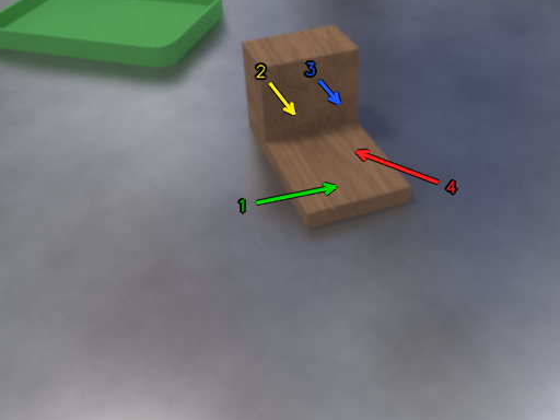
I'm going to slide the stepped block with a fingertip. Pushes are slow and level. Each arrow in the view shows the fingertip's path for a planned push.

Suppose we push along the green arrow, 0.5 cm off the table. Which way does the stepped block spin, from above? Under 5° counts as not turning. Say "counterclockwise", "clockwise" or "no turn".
counterclockwise
